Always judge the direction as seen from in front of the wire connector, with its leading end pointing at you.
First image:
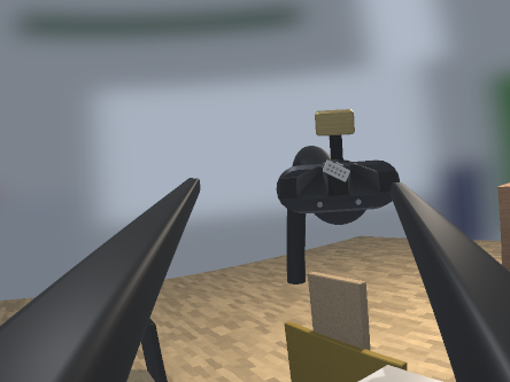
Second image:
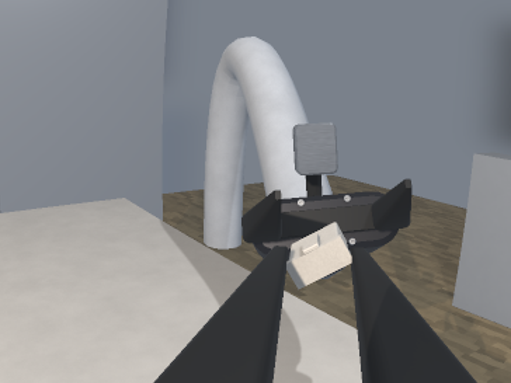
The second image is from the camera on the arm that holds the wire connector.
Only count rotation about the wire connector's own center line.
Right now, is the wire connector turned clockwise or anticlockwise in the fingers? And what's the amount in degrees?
Clockwise, 29 deg
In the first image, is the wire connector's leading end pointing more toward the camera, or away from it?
Toward
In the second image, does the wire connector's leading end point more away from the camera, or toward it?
Away
